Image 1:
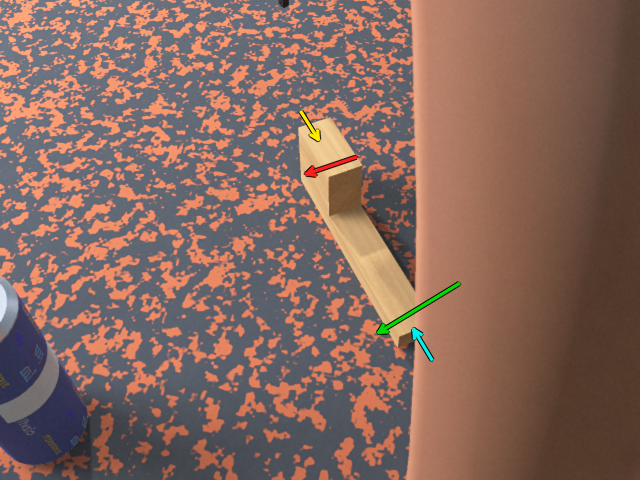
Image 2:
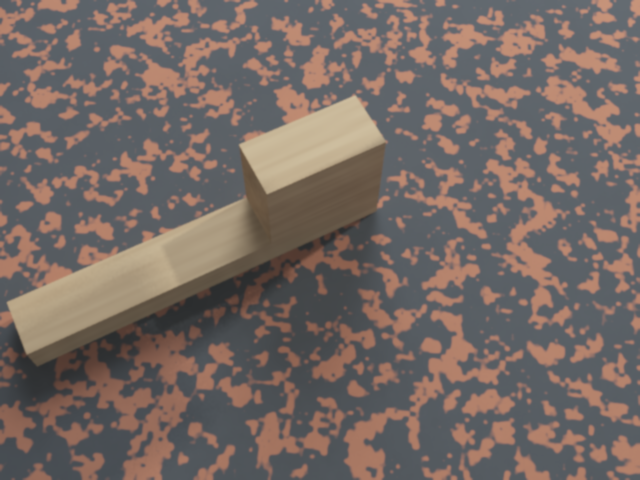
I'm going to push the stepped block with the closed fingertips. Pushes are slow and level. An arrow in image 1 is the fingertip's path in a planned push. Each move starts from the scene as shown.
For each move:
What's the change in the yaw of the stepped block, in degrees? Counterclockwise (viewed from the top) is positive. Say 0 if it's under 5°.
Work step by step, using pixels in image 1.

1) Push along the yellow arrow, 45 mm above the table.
Center of mass: [346, 206]
Path: [301, 111] to [318, 139]
The line of the push goes through the center of mass.
That leaves almost no lever to turn it.
Answer: 0

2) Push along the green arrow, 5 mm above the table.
Center of mass: [346, 206]
Path: [458, 283] to [378, 332]
Looking along the push, its line passes 91 mm left of the center of mass.
Pushing on the left turns it clockwise.
Answer: -18
